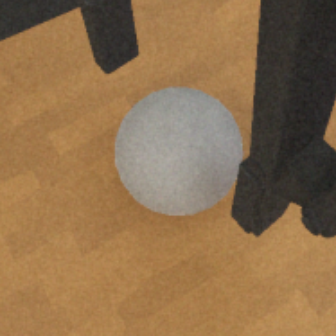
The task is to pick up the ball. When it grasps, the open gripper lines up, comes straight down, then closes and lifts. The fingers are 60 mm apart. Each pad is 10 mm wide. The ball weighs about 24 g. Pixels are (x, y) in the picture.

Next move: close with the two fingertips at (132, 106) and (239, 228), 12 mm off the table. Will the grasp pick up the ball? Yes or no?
Yes
